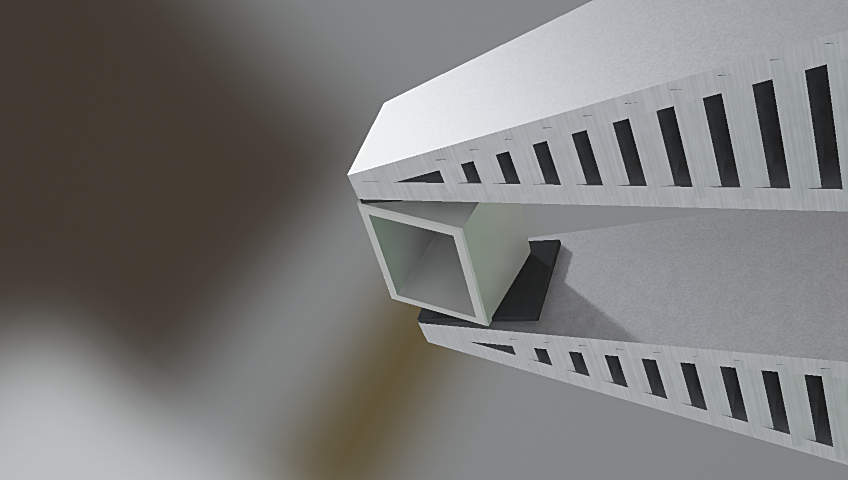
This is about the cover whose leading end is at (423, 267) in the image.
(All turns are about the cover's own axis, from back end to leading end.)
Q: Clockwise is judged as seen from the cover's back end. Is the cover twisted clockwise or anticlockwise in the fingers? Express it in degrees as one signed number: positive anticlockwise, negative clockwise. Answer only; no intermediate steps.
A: +9.7
